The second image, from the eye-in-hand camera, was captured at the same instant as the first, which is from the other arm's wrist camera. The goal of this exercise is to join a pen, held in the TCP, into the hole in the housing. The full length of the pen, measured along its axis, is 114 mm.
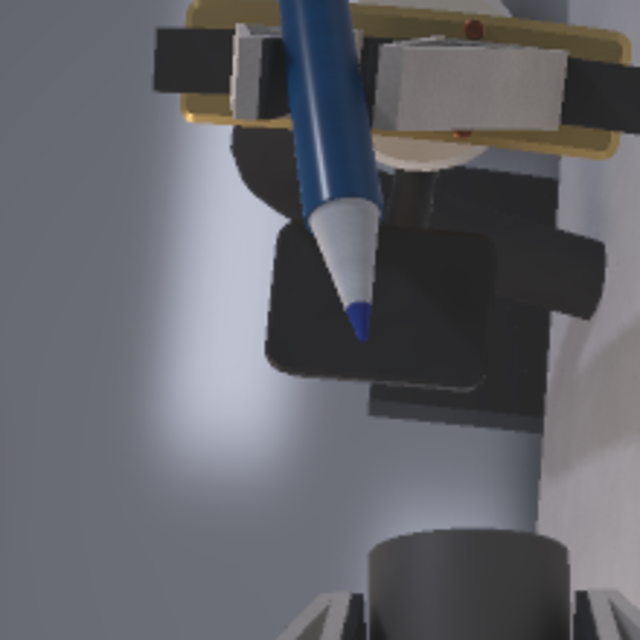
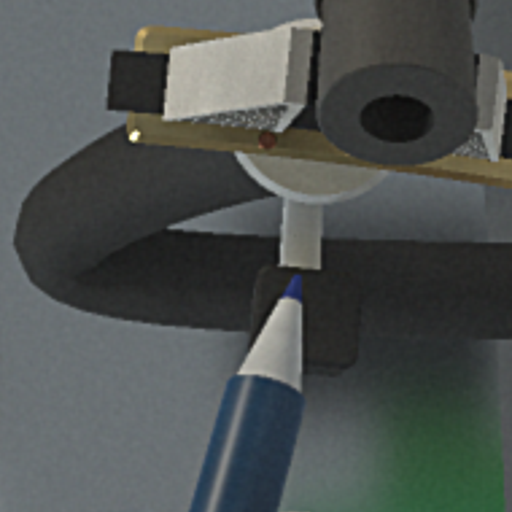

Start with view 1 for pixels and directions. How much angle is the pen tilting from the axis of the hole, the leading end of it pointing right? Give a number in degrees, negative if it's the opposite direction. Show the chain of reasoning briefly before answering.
Leading end at (363, 339)
50 mm back along its center line: (320, 51)
If it were straight, that would be at (375, 43)
The difference has a component of 55.3 px left
At about 6.65 px/mm, that's 55.3 / 6.65 = 8.3 mm
Its tail end leans asin(8.3 / 50) = 10° that way, so its leading end points right
Answer: 10

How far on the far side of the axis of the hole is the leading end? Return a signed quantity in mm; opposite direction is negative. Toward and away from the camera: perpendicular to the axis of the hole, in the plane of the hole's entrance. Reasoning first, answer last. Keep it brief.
View 1: leading end at (363, 339), hole at (468, 553)
View 2: leading end at (298, 276), hole at (397, 119)
Let g be the gap along the axis, d the offset away from view 1's camera, and s the offset to the right in view 1
s ≈ -13.2 mm
In view 1 it looks 27.0 mm out along the axis: 0.97 g - 0.24 d - 0.01 s = 27.0
In view 2 it looks 22.2 mm out along the axis: 0.77 g - 0.64 d + 0.09 s = 22.2
Solving: g = 26.6 mm, d = -4.6 mm
Answer: -4.6

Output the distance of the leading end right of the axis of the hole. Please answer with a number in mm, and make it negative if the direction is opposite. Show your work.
Leading end at (363, 339), hole at (468, 553)
Gap along the axis ≈ 26.4 mm
Pushed straight in, it lands at (358, 543)
Its miss has a component of 110.0 px left
Scale that way ≈ 8.33 px/mm
Offset = 110.0 / 8.33 = 13.2 mm
Answer: -13.2

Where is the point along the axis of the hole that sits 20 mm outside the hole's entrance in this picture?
(466, 401)

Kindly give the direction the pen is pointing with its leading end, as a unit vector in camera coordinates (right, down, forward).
[0.18, 0.94, -0.29]

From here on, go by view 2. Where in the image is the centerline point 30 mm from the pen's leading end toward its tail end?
(244, 471)

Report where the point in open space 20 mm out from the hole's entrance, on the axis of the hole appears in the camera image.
(396, 228)

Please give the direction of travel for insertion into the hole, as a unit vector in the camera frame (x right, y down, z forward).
[0.10, -0.93, 0.35]

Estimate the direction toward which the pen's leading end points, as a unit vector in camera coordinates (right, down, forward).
[0.26, -0.90, 0.35]

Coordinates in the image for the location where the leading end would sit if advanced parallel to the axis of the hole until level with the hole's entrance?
(308, 131)
